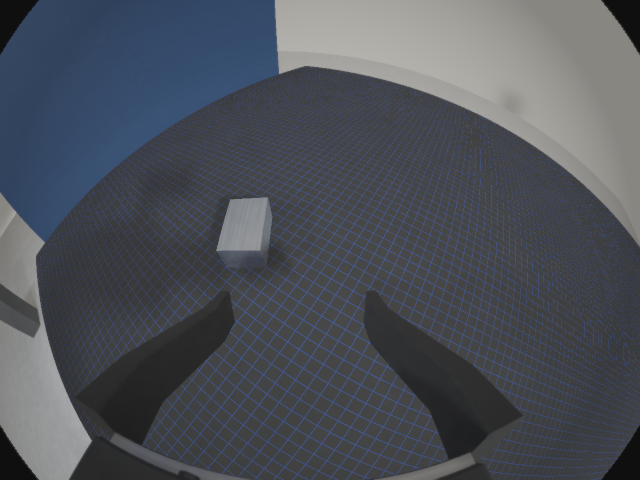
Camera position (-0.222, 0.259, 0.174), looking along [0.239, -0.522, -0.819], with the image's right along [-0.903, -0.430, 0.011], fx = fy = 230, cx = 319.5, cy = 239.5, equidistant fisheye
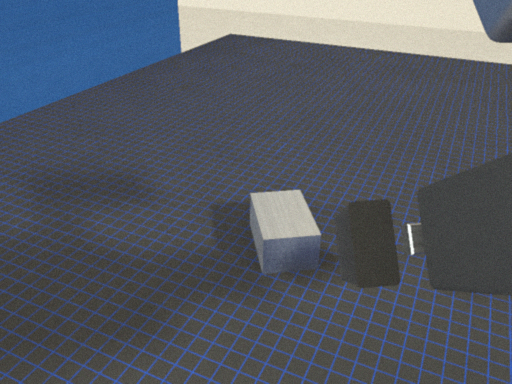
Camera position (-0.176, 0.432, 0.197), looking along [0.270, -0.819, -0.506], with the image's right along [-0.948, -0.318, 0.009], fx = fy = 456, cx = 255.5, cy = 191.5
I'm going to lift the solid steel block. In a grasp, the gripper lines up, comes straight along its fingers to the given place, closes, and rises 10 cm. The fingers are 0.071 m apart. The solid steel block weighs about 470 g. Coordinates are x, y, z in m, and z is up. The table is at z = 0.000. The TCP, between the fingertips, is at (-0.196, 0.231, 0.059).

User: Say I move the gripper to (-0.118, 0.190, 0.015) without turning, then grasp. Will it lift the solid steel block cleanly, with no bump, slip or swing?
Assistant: Yes.

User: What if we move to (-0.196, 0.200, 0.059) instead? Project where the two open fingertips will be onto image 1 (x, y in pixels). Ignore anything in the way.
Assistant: (261, 263) and (382, 261)

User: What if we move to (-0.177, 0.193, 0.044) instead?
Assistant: (247, 254) and (352, 254)
